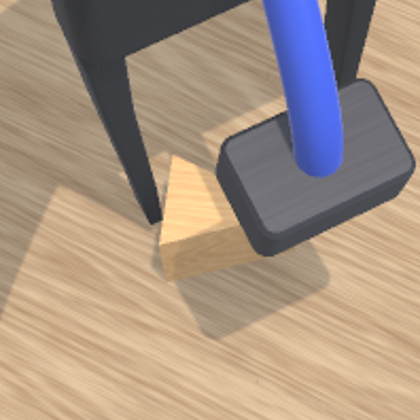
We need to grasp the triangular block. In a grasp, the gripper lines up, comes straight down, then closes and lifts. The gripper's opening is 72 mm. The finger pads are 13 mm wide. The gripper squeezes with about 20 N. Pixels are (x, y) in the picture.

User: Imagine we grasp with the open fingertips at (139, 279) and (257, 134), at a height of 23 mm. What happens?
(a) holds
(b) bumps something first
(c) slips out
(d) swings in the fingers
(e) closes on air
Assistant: a
